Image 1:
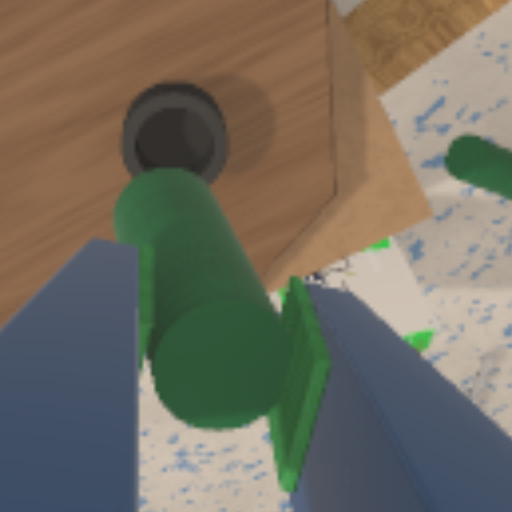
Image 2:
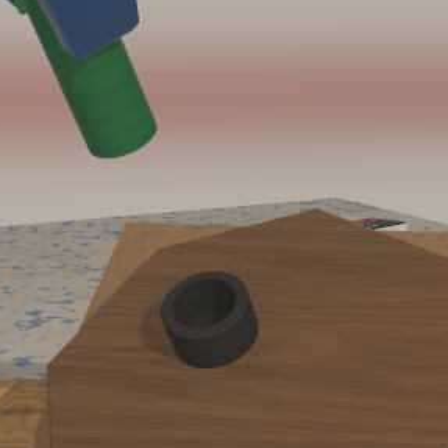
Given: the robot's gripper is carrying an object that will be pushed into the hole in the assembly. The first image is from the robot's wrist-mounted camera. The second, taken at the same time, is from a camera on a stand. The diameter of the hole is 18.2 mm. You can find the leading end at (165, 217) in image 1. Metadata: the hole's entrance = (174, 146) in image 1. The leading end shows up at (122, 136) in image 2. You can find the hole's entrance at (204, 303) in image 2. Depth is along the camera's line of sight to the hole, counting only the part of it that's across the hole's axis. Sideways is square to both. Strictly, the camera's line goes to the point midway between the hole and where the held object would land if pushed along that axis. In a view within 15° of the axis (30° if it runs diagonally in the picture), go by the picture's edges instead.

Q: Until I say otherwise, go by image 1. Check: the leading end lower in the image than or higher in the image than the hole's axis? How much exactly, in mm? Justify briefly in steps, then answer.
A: Leading end at (165, 217), hole at (174, 146)
Gap along the axis ≈ 70.0 mm
Pushed straight in, it lands at (165, 118)
Its miss has a component of 28.3 px up in the image
Scale that way ≈ 4.29 px/mm
Offset = 28.3 / 4.29 = 6.6 mm
So: 6.6 mm higher
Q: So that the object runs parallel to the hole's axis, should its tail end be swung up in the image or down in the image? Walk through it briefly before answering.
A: Leading end at (165, 217)
30 mm back along its center line: (197, 297)
If it were straight, that would be at (166, 289)
The difference has a component of 9.1 px down in the image
At about 6.87 px/mm, that's 9.1 / 6.87 = 1.3 mm
Its tail end leans asin(1.3 / 30) = 2° that way, so its leading end points up in the image
So: up
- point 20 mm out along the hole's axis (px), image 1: (175, 170)
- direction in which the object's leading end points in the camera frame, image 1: [-0.15, -0.29, 0.95]
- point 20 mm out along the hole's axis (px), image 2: (186, 254)
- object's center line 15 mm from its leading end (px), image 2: (101, 86)
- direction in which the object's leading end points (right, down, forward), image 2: [0.21, 0.78, 0.59]
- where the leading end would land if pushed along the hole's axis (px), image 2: (193, 322)
